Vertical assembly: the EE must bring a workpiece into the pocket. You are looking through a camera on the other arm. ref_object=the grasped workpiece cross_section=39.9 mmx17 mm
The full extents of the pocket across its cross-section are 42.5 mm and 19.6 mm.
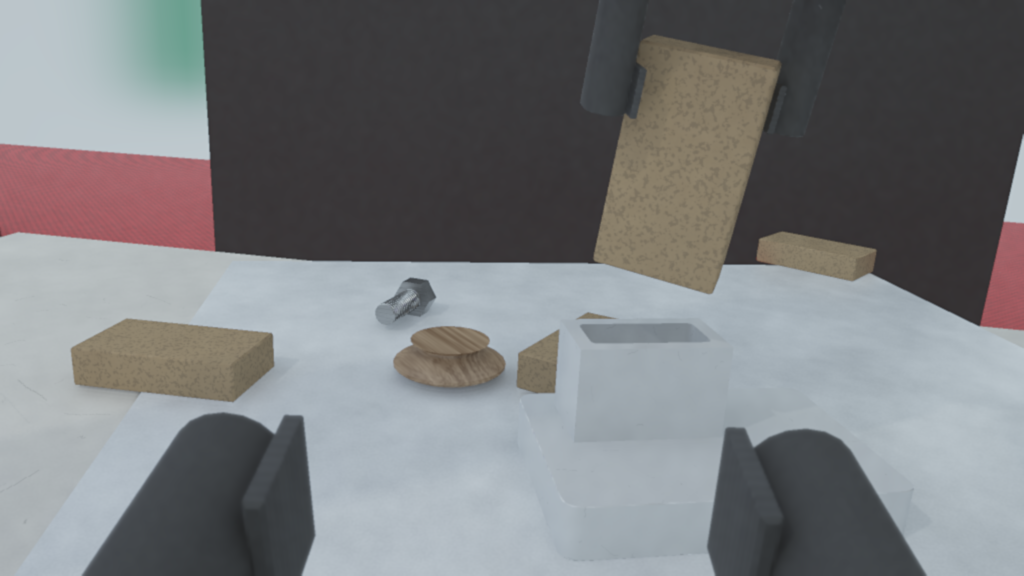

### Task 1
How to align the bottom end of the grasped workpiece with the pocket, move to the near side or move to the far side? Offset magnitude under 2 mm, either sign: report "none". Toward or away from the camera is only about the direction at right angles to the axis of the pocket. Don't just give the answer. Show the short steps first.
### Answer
Leading end at (656, 269), pocket at (644, 332)
Gap along the axis ≈ 24.8 mm
Pushed straight in, it lands at (649, 339)
Its miss has a component of 6.3 px to the near side
Scale that way ≈ 0.97 px/mm
Offset = 6.3 / 0.97 = 6.5 mm
So: Far side

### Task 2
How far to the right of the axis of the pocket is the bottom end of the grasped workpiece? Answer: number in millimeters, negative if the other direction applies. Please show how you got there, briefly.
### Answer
Leading end at (656, 269), pocket at (644, 332)
Gap along the axis ≈ 24.8 mm
Pushed straight in, it lands at (649, 339)
Its miss has a component of 5.7 px right
Scale that way ≈ 2.95 px/mm
Offset = 5.7 / 2.95 = 1.9 mm
So: +1.9

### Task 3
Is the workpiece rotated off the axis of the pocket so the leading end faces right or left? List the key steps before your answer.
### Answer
Leading end at (656, 269)
50 mm back along its center line: (693, 122)
If it were straight, that would be at (672, 116)
The difference has a component of 21.6 px right
At about 3.3 px/mm, that's 21.6 / 3.3 = 6.5 mm
Its back end leans asin(6.5 / 50) = 7° that way, so its leading end points left
So: Left

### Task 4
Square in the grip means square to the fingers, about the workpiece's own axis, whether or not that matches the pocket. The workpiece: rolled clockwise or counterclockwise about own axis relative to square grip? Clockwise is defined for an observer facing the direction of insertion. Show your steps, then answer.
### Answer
Across its leading end, its midline runs from (601, 253) to (713, 286)
Square in the fingers, that would run from (600, 265) to (710, 273)
So it's rolled about 30° clockwise
So: Clockwise

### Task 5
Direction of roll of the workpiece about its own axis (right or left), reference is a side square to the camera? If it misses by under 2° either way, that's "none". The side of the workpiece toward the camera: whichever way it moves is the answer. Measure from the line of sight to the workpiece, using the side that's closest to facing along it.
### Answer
Left

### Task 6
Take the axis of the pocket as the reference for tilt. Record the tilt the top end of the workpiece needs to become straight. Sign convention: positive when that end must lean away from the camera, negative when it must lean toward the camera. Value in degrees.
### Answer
8°

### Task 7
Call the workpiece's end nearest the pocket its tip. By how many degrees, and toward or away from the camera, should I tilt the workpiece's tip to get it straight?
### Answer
8 degrees, toward the camera.

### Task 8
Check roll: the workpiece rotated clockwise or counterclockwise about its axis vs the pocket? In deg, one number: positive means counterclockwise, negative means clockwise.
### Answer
-30

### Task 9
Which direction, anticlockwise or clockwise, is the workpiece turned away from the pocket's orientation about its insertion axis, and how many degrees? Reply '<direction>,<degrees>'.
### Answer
clockwise,30
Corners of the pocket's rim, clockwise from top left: (577, 324), (691, 322), (712, 342), (592, 343)
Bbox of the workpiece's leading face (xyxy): [595, 246, 716, 294]
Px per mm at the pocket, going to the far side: 0.9
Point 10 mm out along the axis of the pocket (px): (646, 305)
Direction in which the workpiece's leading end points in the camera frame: [-0.15, 0.89, 0.43]
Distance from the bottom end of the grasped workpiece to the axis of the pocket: 6.8 mm
